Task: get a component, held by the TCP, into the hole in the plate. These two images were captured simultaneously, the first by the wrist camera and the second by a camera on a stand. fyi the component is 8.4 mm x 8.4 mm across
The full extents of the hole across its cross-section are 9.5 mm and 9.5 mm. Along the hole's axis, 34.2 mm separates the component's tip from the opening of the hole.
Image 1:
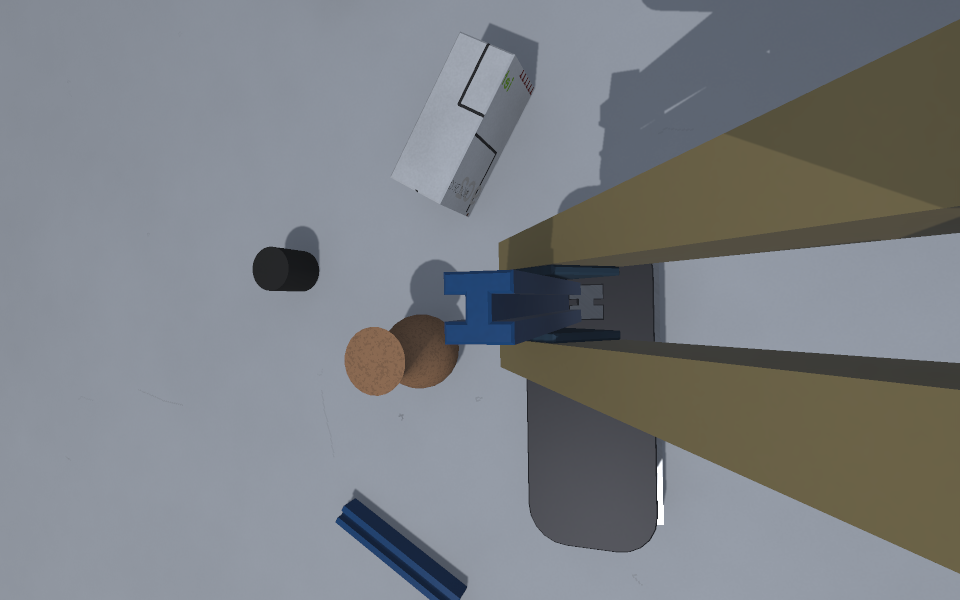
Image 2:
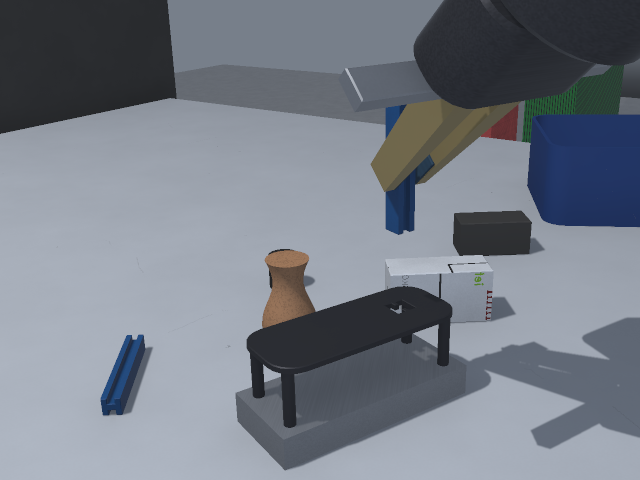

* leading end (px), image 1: x=561, y=302
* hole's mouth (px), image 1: x=585, y=302
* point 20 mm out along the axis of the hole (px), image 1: x=575, y=302
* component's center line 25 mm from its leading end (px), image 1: x=537, y=304
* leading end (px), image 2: x=399, y=230
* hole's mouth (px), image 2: x=400, y=306
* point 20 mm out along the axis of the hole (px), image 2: x=400, y=262
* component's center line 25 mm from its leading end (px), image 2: x=400, y=171
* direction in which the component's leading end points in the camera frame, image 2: [0.03, 0.93, 0.36]
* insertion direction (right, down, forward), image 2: [0.03, 0.93, 0.36]
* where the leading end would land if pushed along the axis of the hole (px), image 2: x=399, y=305
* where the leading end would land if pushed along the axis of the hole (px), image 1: x=582, y=302

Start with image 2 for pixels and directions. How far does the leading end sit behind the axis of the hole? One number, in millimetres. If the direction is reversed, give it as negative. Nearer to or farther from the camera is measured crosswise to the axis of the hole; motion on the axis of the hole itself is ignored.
+0.6

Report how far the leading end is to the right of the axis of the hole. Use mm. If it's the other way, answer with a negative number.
-0.5

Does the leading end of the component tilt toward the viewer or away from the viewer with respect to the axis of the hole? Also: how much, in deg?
0 deg
